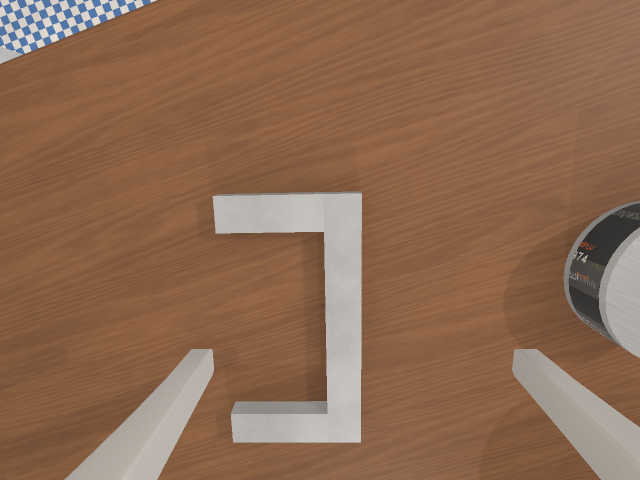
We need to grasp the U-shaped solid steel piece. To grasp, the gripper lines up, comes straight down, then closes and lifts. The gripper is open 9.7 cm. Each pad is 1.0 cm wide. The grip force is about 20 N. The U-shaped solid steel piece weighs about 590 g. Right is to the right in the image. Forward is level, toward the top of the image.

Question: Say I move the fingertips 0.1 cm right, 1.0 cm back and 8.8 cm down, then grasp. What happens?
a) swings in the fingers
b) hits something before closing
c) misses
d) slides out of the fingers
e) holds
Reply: c

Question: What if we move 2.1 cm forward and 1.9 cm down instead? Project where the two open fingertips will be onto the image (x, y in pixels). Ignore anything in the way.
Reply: [225, 279] and [493, 278]

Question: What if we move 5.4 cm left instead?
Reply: [52, 357] and [345, 357]

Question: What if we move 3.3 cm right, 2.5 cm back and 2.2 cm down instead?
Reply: [316, 387] and [564, 388]

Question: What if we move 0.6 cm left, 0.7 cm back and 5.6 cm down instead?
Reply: [236, 310] and [440, 310]

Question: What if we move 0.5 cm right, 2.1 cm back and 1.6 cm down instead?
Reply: [241, 386] and [498, 387]

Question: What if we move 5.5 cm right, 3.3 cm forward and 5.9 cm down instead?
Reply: [366, 229] and [580, 227]

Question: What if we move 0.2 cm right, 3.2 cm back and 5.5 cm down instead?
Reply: [256, 360] and [455, 360]
